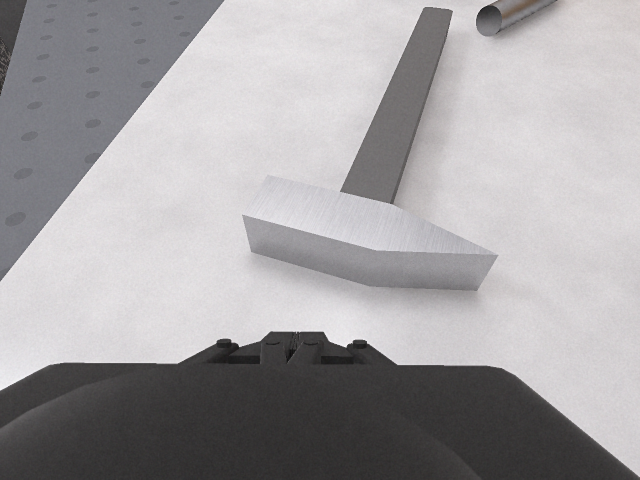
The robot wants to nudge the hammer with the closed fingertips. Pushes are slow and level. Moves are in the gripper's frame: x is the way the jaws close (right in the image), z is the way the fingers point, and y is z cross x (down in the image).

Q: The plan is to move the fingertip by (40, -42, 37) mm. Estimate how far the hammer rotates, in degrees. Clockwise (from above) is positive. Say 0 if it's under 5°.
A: -20

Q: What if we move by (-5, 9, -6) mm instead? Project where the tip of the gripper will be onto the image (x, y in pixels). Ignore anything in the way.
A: (280, 376)
